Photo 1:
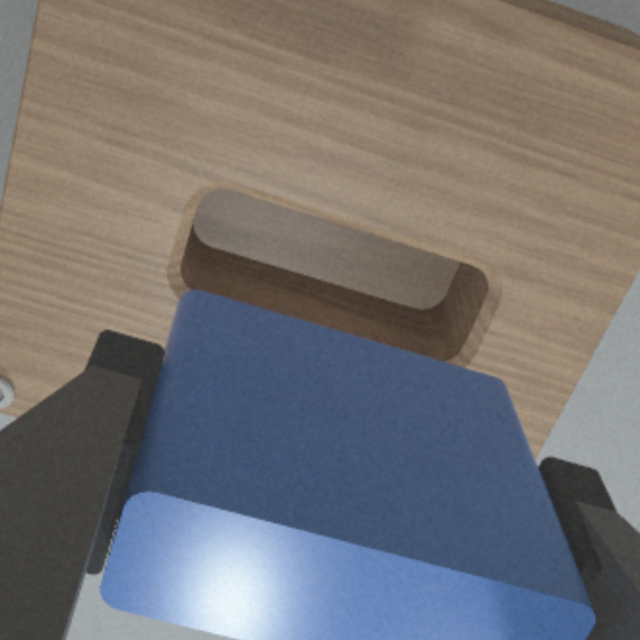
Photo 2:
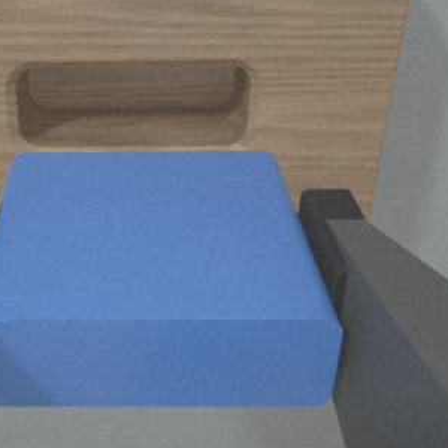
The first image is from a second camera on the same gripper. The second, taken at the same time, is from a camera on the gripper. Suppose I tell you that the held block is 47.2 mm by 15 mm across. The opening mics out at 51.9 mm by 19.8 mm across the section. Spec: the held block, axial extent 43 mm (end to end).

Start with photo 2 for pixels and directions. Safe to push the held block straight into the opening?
Yes. It's lined up and straight, so slide it straight in.

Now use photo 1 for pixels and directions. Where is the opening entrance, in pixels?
x=335, y=284

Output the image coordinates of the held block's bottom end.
x=334, y=380

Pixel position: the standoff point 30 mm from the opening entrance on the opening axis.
x=342, y=372

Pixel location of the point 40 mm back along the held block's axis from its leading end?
x=347, y=582

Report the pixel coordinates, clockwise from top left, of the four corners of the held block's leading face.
x=183, y=284, x=513, y=382, x=470, y=466, x=155, y=379

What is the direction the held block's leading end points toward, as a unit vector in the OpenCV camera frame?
[0.01, -0.48, 0.88]

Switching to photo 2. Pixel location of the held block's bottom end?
x=142, y=188

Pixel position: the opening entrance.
x=132, y=111

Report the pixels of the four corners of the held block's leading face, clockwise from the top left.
x=9, y=152, x=277, y=150, x=269, y=222, x=16, y=223

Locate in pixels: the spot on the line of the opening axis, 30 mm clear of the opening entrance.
x=135, y=180

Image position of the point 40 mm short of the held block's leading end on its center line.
x=150, y=345

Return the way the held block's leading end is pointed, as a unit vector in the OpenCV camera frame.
[0.02, -0.47, 0.88]

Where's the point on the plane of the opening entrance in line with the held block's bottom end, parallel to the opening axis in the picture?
x=138, y=111

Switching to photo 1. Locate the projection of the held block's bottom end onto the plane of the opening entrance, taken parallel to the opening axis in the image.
x=327, y=282
